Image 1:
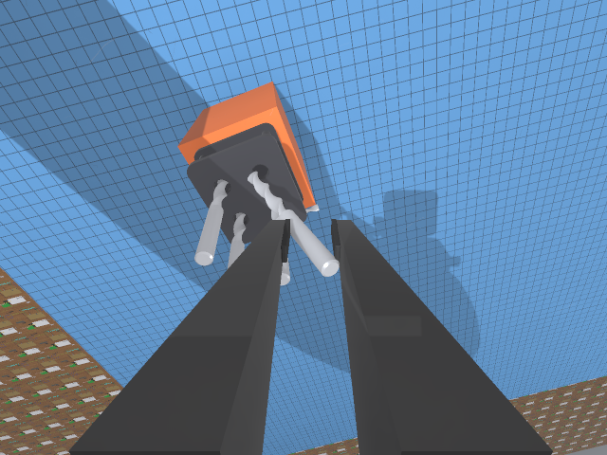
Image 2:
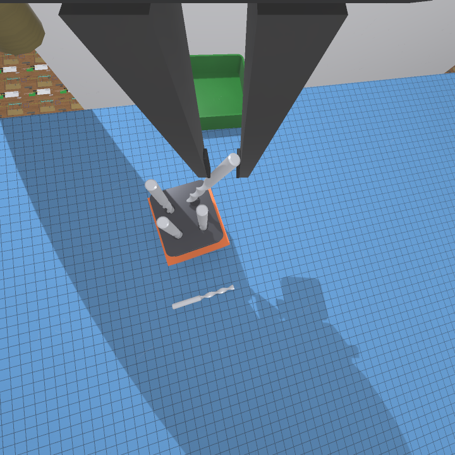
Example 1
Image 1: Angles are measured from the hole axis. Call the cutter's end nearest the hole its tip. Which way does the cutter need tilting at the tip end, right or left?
Right

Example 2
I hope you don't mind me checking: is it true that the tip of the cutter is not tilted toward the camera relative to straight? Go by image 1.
Yes

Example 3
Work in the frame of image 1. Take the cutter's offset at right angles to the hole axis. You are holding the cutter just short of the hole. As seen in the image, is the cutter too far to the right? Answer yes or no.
No

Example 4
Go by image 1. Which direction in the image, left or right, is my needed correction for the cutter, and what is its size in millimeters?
Right, 4.0 mm

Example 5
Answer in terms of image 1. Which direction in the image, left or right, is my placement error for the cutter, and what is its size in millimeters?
Left, 4.0 mm
